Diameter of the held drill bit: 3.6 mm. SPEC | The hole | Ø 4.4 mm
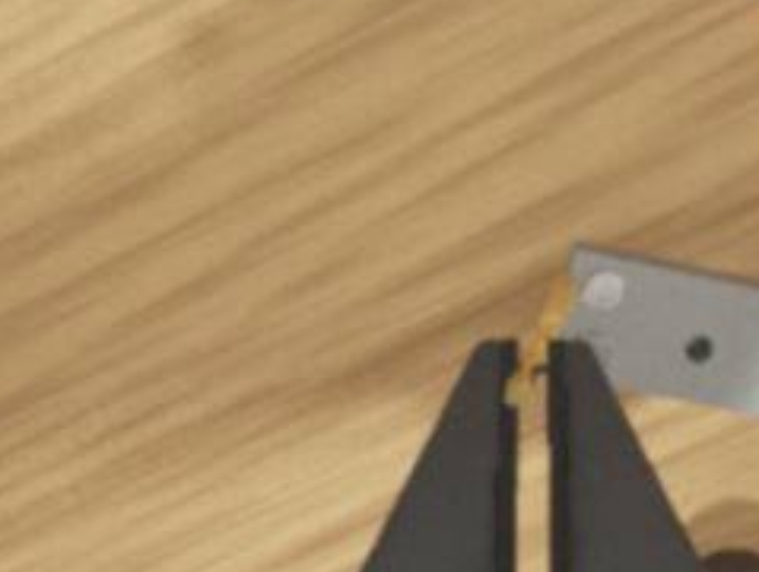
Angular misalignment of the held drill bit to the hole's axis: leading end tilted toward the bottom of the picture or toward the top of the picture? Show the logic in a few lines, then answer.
Leading end at (569, 284)
50 mm back along its center line: (522, 393)
If it were straight, that would be at (585, 353)
The difference has a component of 41.6 px toward the bottom of the picture
At about 9.14 px/mm, that's 41.6 / 9.14 = 4.6 mm
Its back end leans asin(4.6 / 50) = 5° that way, so its leading end points toward the top of the picture
Answer: up
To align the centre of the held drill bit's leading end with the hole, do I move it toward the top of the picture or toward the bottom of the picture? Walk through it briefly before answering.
Leading end at (569, 284), hole at (699, 349)
Gap along the axis ≈ 0.4 mm
Pushed straight in, it lands at (569, 284)
Its miss has a component of 65.4 px toward the top of the picture
Scale that way ≈ 6.38 px/mm
Offset = 65.4 / 6.38 = 10.3 mm
Answer: down
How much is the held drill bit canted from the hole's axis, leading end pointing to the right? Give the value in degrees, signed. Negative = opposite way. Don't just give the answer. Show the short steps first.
Leading end at (569, 284)
50 mm back along its center line: (522, 393)
If it were straight, that would be at (585, 353)
The difference has a component of 62.5 px to the left
At about 9.38 px/mm, that's 62.5 / 9.38 = 6.7 mm
Its back end leans asin(6.7 / 50) = 8° that way, so its leading end points to the right
Answer: 8
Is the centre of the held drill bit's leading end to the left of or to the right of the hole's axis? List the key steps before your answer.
Leading end at (569, 284), hole at (699, 349)
Gap along the axis ≈ 0.4 mm
Pushed straight in, it lands at (569, 284)
Its miss has a component of 131.7 px to the left
Scale that way ≈ 6.45 px/mm
Offset = 131.7 / 6.45 = 20.4 mm
Answer: left
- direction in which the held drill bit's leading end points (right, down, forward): [0.14, -0.35, 0.93]
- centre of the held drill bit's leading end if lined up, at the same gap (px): (699, 349)
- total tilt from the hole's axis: 9°
